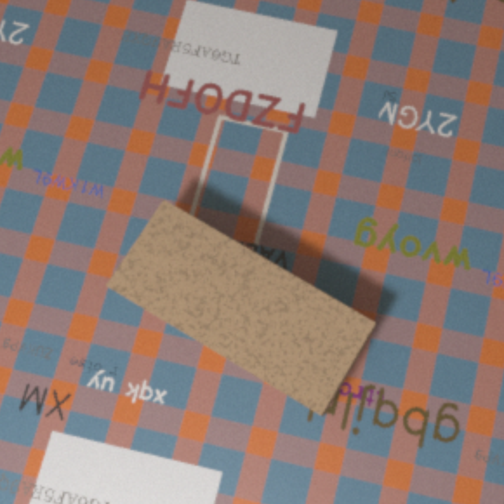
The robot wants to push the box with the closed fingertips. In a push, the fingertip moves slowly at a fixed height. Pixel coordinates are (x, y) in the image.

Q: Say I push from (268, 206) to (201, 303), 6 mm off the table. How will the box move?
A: It slides, and turns counterclockwise by about 35° (seen from above).
